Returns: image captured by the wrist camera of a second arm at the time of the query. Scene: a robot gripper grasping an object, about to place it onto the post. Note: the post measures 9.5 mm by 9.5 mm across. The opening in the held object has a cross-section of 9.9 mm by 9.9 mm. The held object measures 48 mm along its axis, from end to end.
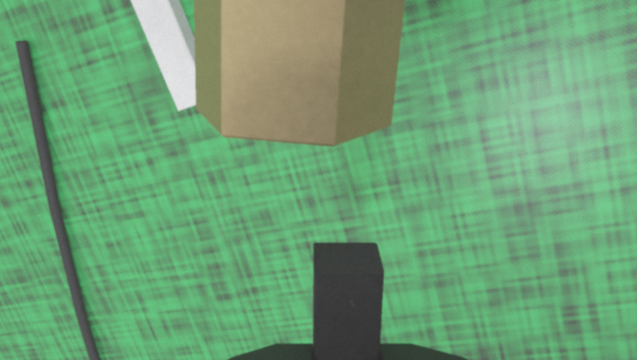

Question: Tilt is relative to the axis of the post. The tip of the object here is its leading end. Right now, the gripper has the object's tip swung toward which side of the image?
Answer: Left
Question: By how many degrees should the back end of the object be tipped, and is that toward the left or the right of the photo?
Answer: 3°, toward the left.
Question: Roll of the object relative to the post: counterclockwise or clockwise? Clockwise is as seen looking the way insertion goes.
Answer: Clockwise
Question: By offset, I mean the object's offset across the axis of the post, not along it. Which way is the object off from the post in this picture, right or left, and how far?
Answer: Left, 7.2 mm
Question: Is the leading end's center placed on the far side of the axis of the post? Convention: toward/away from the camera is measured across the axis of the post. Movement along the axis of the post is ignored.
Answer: No
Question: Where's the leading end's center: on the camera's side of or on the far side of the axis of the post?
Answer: Camera's side
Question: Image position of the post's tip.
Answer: [347, 257]
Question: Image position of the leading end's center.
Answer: [291, 119]
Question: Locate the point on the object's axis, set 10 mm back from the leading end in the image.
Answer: [295, 29]
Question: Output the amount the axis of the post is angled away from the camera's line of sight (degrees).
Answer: 62 degrees
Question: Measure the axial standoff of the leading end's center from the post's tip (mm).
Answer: 21.9 mm
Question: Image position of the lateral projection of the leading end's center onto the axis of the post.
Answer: [351, 104]
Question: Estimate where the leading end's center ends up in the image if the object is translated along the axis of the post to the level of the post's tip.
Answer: [293, 285]
